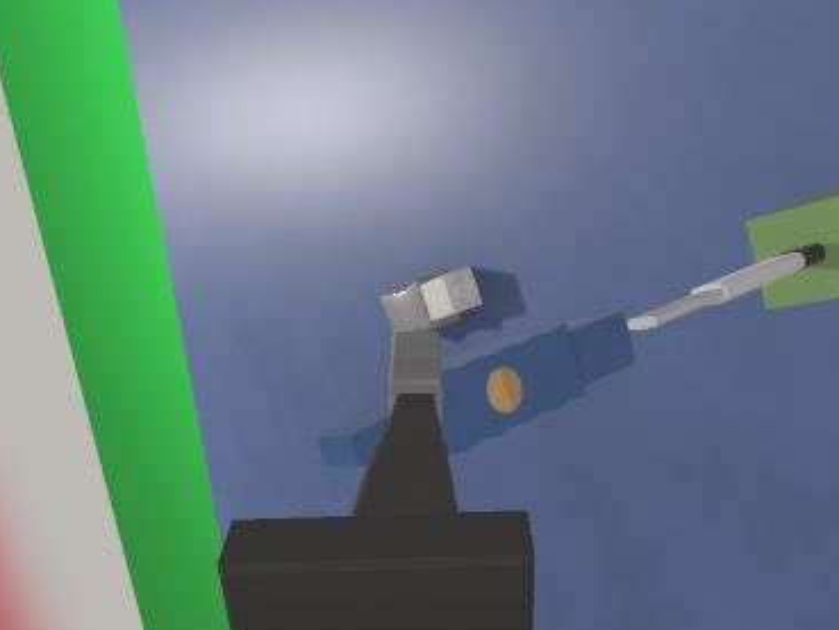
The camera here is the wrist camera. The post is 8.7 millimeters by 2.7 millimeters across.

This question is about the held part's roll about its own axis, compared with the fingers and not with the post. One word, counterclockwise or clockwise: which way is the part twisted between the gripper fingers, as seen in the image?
counterclockwise
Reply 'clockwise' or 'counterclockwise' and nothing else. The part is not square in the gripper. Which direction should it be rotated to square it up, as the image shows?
clockwise
